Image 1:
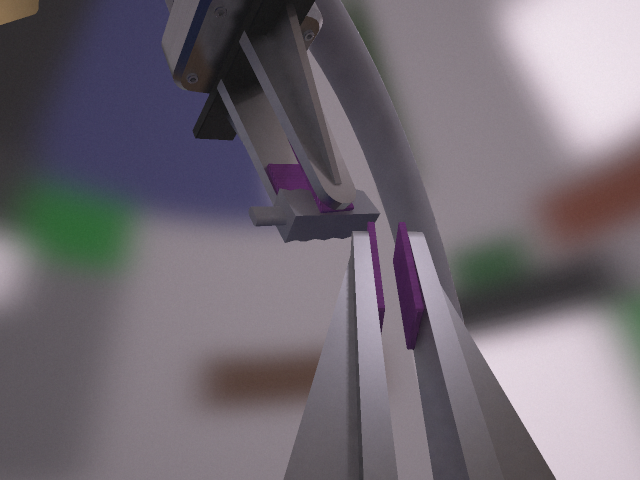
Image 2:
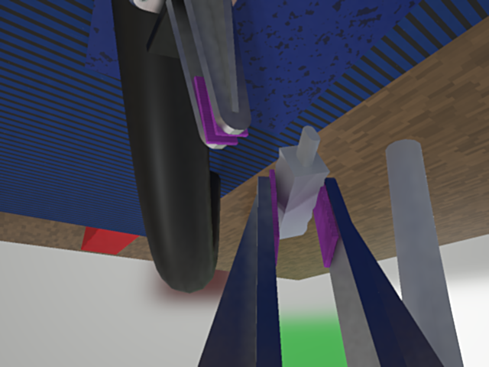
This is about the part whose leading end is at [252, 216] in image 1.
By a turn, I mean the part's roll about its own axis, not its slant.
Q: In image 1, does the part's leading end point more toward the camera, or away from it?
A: toward
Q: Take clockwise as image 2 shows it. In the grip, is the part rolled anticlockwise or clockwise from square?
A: anticlockwise
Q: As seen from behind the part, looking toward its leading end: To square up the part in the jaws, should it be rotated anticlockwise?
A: yes
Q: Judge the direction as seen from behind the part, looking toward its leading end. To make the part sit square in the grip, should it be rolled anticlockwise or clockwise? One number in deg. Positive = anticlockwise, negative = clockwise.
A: 18
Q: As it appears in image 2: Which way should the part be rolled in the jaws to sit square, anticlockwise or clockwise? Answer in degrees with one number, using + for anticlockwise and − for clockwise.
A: -18
